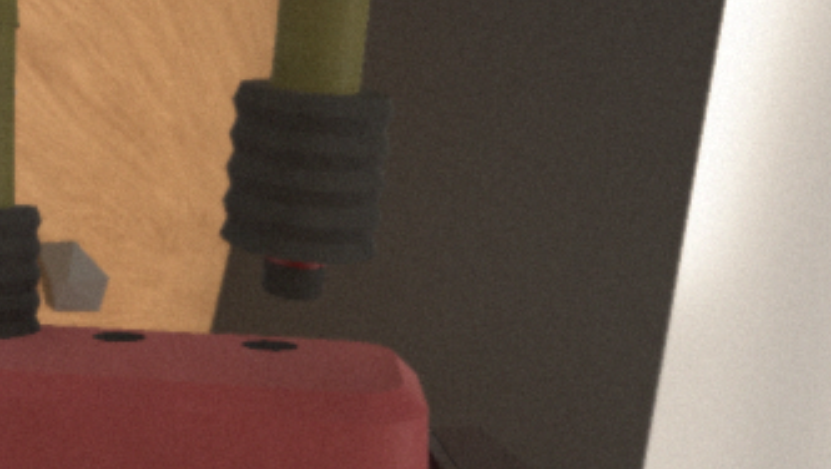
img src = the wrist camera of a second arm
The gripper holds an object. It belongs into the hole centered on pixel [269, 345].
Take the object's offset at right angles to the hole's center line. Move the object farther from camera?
Yes

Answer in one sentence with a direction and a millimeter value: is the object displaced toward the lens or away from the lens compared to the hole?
It is displaced 15.2 mm toward the lens.

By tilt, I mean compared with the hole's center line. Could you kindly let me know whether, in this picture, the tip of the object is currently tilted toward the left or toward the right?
The tip is tilted toward the left.

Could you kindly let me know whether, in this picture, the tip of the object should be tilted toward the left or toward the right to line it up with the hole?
The tip should be tilted toward the right.

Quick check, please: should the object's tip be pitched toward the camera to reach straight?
Yes
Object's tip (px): (291, 291)
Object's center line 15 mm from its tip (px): (309, 132)
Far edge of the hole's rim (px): (270, 340)
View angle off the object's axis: 73.1°
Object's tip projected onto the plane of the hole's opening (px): (291, 378)
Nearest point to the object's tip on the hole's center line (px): (270, 270)
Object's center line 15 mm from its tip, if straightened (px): (292, 130)
